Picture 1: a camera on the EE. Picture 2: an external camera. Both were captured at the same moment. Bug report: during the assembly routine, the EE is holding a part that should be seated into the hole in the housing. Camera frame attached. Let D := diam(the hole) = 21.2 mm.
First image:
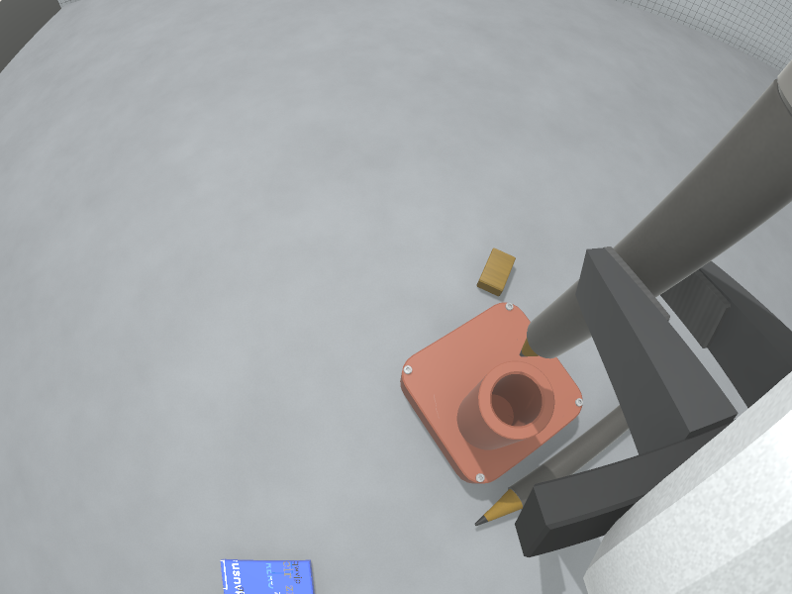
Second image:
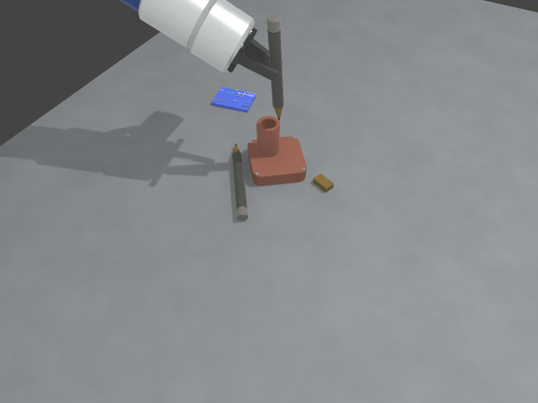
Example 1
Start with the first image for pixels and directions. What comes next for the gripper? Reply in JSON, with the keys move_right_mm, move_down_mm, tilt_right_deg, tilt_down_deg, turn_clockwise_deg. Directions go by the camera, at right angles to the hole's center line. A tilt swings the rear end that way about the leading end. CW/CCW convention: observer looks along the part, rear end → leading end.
{"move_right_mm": 0.4, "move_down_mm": 15.3, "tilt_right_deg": -2, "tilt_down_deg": -4, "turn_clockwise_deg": 0}

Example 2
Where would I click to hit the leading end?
(521, 354)

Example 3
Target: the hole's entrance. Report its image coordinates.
(517, 399)

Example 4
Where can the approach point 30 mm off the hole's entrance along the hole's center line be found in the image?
(545, 381)

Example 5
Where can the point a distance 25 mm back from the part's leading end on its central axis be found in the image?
(547, 336)

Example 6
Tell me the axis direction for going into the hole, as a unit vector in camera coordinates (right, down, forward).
[-0.03, 0.42, 0.91]

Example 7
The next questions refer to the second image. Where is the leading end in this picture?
(279, 120)

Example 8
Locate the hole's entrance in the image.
(268, 123)

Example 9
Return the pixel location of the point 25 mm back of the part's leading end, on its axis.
(278, 104)

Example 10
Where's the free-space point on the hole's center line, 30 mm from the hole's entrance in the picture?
(268, 104)

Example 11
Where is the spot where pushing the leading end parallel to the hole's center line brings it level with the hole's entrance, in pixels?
(278, 125)

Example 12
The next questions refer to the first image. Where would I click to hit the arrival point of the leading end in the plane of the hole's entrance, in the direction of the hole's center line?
(513, 362)
